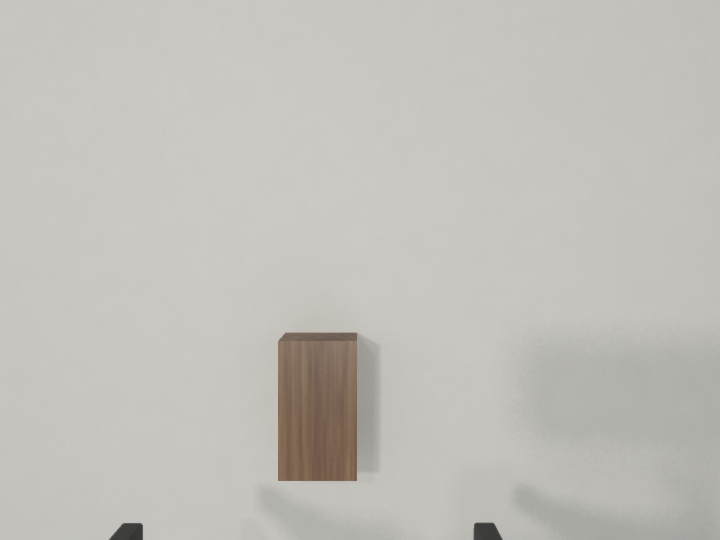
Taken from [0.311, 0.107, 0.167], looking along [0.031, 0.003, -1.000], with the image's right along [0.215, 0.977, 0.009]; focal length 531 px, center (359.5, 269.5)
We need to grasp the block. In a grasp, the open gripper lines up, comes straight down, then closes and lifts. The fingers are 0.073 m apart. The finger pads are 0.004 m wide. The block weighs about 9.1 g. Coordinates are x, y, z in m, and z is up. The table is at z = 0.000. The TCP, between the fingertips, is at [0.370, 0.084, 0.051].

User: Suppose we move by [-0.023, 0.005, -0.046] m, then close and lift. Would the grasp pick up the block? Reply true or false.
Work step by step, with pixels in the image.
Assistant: Open fingertips: [203, 382] and [441, 383]
Their height above the table: 0.005 m
Way in: clear.
The fingers overlap it by 0.012 m from their tips.
Width at the pads: 0.021 m
Once gripped, the pads press on it head-on.
Weight: about 9.1 g
Center of mass: [319, 403], 0.005 m horizontally from the middle of where it's gripped
The pads can hold that.
Answer: true

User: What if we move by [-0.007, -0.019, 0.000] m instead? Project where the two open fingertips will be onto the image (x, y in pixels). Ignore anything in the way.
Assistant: [50, 524] and [380, 524]

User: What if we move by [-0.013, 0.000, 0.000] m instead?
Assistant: [130, 482] and [461, 482]

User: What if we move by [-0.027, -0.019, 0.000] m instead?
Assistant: [33, 440] and [366, 440]
